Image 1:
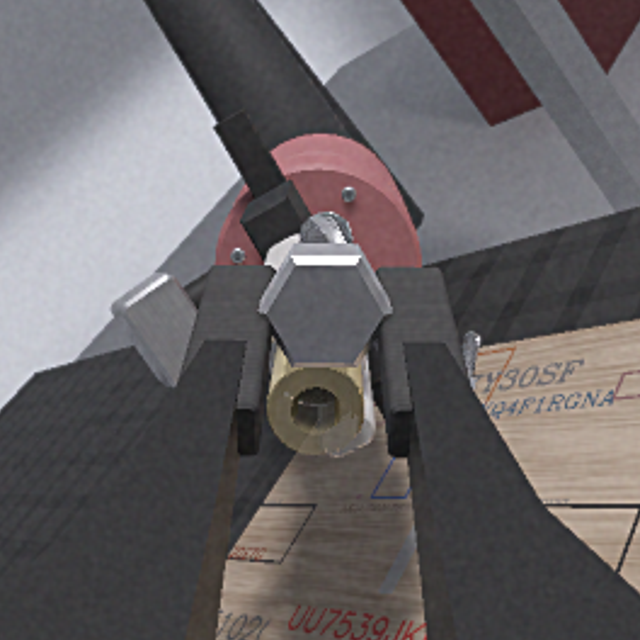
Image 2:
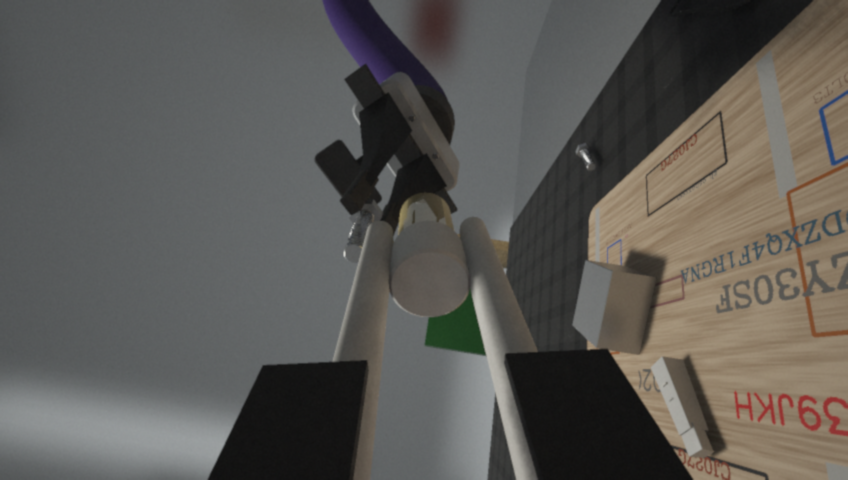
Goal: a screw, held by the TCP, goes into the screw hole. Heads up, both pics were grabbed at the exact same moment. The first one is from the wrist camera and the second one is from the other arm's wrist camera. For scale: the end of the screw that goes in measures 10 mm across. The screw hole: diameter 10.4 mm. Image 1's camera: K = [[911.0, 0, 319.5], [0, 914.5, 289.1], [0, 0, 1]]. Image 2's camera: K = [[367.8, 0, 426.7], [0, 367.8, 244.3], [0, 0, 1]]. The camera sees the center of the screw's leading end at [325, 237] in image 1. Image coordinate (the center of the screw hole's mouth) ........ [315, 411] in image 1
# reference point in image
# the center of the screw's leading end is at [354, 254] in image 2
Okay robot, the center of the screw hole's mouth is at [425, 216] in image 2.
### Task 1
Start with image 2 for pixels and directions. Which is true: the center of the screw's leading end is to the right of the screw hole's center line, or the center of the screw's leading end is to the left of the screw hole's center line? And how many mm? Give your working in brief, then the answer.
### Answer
Tip at [354, 254], screw hole at [425, 216]
Gap along the axis ≈ 8.8 mm
Pushed straight in, it lands at [351, 264]
Its miss has a component of 66.1 px left
Scale that way ≈ 2.44 px/mm
Offset = 66.1 / 2.44 = 27.1 mm
Final answer: Left, 27.1 mm
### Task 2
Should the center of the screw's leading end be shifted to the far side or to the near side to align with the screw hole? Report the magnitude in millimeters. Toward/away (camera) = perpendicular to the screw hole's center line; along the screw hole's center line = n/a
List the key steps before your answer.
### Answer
Image 2: tip at [354, 254], screw hole at [425, 216]
Image 1: tip at [325, 237], screw hole at [315, 411]
Let g be the gap along the axis, d the offset away from image 2's camera, and s the offset to the right in image 2
s ≈ -27.1 mm
In image 2 it looks -14.6 mm out along the axis: 0.39 g - 0.89 d - 0.21 s = -14.6
In image 1 it looks 0.8 mm across the axis (right is positive): 0.73 d + 0.69 s = 0.8
Solving: g = 8.9 mm, d = 26.7 mm
Final answer: Near side, 26.7 mm
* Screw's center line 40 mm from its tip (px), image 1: [325, 295]
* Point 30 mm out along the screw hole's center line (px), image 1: [313, 478]
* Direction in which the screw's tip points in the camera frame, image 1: [0.01, -0.26, 0.97]
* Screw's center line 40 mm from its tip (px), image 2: [365, 218]
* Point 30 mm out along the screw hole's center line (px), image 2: [423, 191]
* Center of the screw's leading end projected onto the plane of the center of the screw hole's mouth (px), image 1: [326, 228]
